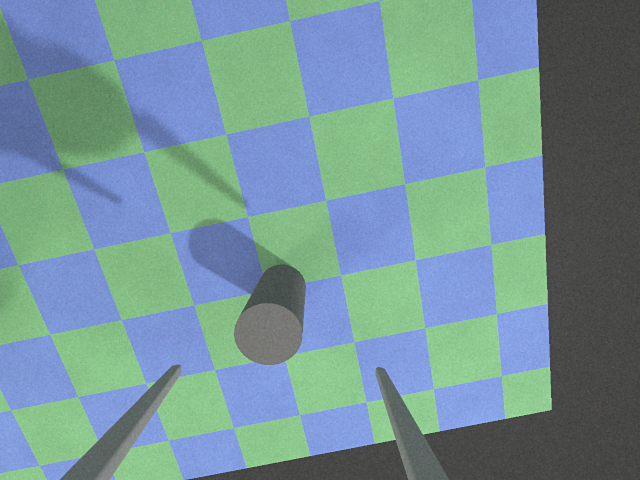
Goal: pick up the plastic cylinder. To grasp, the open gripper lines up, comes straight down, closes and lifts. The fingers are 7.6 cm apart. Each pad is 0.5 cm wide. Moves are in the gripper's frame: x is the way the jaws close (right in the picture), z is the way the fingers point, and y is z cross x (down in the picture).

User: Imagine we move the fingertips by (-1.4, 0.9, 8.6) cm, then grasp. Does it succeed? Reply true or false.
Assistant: true

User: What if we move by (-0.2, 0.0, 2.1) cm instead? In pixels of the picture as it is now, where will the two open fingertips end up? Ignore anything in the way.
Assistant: (197, 339) and (361, 341)

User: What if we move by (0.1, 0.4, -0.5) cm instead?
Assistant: (178, 386) and (379, 388)

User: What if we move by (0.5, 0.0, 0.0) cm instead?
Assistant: (194, 369) and (387, 371)

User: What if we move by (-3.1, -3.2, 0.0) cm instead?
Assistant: (88, 289) and (298, 293)

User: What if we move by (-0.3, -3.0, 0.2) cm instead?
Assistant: (172, 294) and (373, 297)

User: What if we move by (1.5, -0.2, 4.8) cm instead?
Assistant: (247, 310) and (383, 312)

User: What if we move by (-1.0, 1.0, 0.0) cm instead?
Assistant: (156, 391) and (348, 393)

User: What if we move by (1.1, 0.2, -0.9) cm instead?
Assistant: (201, 390) and (411, 392)
